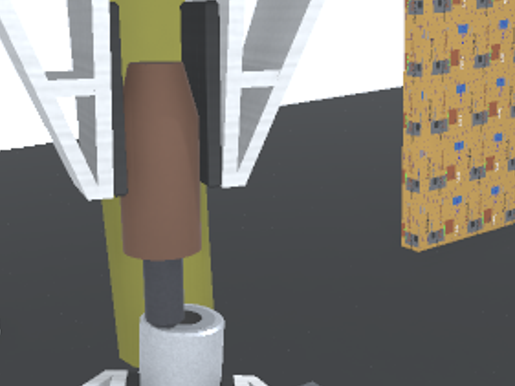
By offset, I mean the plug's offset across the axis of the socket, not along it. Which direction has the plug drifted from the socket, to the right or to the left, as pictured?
It has drifted to the left.
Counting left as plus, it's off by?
2.4 mm
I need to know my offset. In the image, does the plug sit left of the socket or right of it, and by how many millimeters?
Left of it, 2.4 mm
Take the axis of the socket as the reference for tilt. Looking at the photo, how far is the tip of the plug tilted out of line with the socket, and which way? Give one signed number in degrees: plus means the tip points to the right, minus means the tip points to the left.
3°
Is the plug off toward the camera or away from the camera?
toward the camera
